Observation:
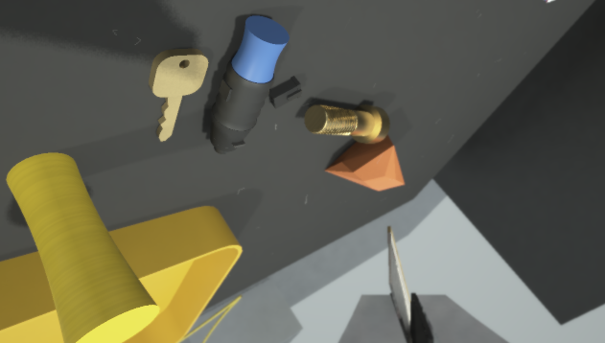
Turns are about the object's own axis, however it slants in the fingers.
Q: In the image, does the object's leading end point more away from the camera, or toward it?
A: away
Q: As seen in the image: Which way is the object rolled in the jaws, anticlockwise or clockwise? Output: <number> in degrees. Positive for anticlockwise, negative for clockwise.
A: +16
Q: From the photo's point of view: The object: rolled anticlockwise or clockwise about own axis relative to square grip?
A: anticlockwise
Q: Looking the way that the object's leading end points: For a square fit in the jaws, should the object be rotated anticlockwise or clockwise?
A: clockwise
